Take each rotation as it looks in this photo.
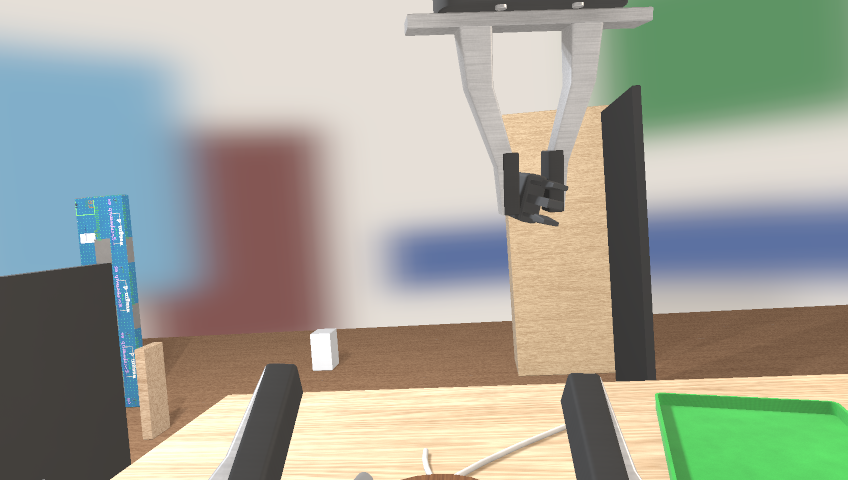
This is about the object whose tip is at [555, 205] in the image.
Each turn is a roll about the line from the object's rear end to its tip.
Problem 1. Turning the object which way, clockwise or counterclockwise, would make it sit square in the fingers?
Counterclockwise

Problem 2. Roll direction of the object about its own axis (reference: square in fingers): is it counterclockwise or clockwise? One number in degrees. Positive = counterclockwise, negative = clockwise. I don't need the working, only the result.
-16
